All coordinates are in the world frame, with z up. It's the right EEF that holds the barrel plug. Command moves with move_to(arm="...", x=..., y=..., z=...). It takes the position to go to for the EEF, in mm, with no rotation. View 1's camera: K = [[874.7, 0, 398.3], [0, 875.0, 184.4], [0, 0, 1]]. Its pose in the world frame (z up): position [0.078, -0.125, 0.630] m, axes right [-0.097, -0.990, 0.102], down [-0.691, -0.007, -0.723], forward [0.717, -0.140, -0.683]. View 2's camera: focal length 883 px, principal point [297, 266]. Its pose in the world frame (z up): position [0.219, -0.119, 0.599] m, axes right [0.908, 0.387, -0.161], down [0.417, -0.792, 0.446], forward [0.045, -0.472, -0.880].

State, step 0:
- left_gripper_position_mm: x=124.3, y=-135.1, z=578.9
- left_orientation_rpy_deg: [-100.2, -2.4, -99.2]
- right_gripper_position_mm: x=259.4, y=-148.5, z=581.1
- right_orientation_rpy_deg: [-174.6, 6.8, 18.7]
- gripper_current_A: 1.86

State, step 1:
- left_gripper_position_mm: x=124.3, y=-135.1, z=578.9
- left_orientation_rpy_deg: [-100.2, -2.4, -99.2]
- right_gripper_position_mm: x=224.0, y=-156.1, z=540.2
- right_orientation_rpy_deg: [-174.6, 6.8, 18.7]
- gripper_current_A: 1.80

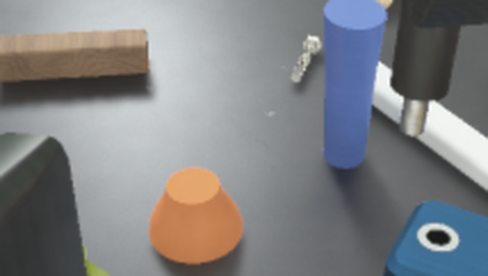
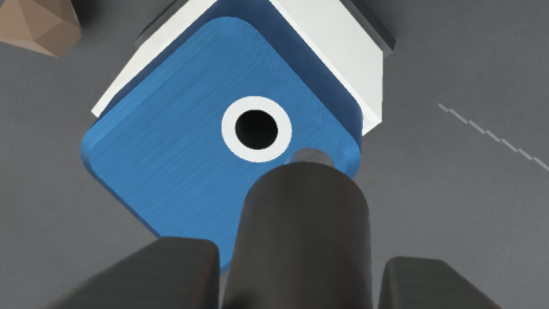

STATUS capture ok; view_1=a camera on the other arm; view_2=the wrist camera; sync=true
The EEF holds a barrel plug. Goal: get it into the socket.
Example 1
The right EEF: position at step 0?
x=259.4, y=-148.5, z=581.1

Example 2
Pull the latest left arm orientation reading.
[-100.2, -2.4, -99.2]

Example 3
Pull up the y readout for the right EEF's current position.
-156.1

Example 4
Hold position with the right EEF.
move_to(arm="right", x=224.0, y=-156.1, z=540.2)
